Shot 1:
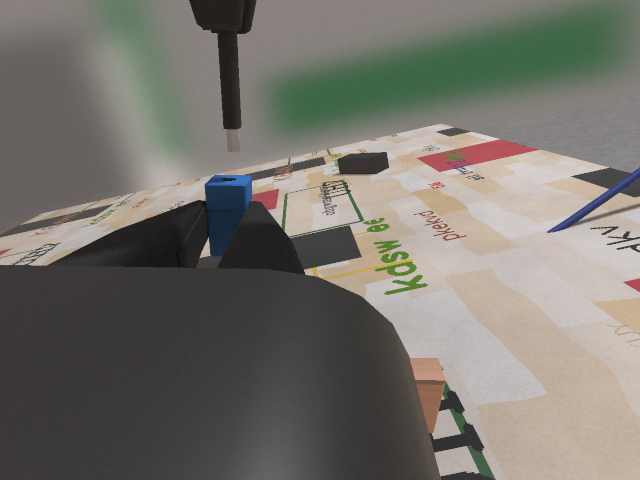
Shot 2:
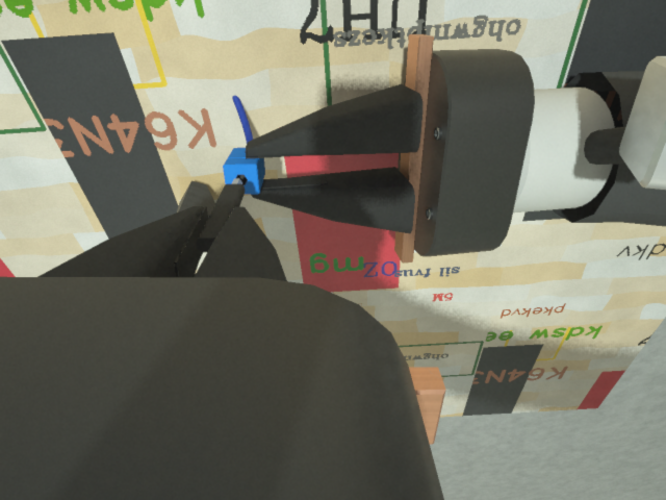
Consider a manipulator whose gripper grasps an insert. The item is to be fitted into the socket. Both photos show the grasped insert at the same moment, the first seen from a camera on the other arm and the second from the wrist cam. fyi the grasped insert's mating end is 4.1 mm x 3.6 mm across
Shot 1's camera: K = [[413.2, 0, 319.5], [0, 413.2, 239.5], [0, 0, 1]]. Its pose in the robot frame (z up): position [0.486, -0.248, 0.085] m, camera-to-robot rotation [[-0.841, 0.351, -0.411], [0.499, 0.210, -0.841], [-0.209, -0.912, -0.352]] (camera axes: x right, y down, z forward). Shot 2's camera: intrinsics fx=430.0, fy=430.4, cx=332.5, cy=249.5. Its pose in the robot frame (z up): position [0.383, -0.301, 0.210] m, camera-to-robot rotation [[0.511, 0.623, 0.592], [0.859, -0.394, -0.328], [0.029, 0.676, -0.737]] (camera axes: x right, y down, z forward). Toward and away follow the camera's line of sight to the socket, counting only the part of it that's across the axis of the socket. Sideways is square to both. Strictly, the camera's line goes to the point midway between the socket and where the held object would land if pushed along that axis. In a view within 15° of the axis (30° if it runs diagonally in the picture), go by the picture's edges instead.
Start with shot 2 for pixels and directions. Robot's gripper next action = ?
Shift the insert 0.9 mm right and 1.9 mm away from the camera. Then guide it straight in.
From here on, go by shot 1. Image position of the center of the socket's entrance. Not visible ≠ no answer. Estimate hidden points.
(229, 179)
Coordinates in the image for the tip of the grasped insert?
(234, 150)
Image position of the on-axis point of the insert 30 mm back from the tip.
(228, 45)
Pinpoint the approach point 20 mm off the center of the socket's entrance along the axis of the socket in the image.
(225, 114)
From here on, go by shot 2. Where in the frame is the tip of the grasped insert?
(237, 182)
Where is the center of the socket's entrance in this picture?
(241, 179)
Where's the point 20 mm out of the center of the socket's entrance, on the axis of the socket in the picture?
(232, 199)
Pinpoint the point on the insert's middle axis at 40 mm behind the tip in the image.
(216, 229)
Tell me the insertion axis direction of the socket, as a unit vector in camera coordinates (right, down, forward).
[-0.03, -0.49, 0.87]
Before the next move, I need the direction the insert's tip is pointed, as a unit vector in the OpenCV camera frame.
[-0.04, -0.49, 0.87]
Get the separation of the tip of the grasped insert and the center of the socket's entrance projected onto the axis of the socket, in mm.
9.1 mm
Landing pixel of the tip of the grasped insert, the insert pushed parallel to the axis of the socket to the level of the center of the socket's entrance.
(241, 174)
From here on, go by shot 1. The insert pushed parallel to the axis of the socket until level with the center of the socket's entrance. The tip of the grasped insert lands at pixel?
(235, 179)
